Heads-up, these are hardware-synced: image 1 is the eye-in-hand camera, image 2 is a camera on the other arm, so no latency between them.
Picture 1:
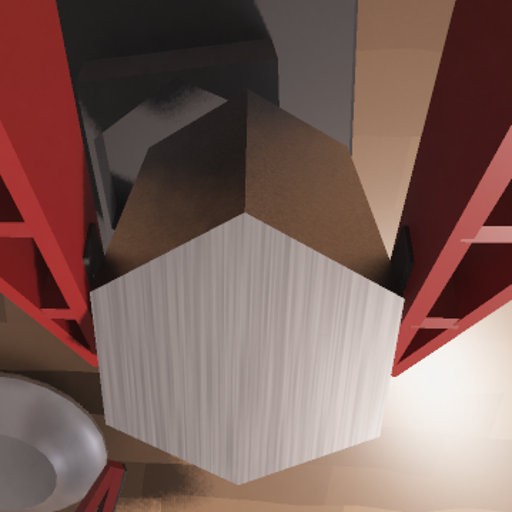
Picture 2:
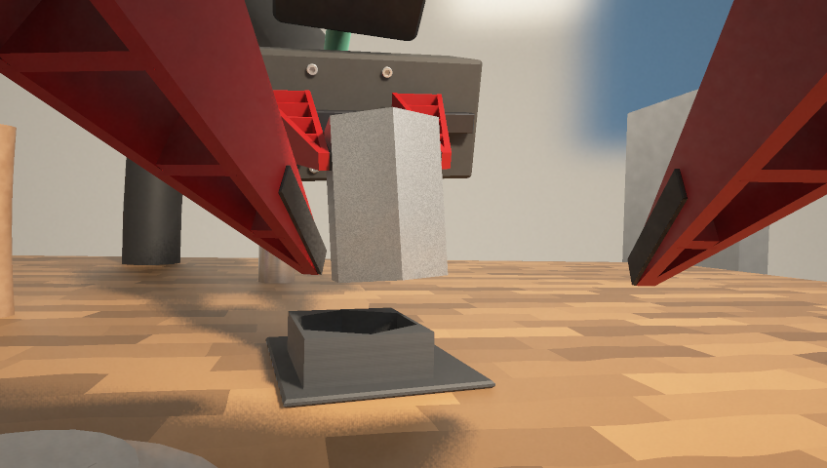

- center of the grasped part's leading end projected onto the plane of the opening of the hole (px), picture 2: (387, 318)
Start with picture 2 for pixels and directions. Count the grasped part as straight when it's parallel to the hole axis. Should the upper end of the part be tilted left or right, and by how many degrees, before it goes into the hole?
Right, 4 degrees
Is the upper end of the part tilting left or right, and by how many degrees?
Left, 4 degrees
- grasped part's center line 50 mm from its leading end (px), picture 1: (241, 357)
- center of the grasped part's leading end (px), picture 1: (245, 200)
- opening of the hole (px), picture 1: (187, 177)
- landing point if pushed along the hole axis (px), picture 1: (241, 169)
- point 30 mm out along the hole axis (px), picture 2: (357, 229)
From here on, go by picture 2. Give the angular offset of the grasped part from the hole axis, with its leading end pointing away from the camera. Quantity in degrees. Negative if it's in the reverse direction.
-4
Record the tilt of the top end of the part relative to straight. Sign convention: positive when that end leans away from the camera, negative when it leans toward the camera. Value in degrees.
4°
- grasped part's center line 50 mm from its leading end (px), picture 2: (379, 130)
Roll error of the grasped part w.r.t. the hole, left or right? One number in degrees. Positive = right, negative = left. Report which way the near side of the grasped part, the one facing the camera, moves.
-5
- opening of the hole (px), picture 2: (355, 320)
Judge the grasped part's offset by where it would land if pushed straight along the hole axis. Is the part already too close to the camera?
No
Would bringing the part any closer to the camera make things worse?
No
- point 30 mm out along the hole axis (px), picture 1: (184, 253)
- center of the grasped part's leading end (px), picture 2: (388, 277)
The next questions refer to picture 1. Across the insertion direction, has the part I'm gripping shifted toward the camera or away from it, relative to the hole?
It has shifted toward the camera.
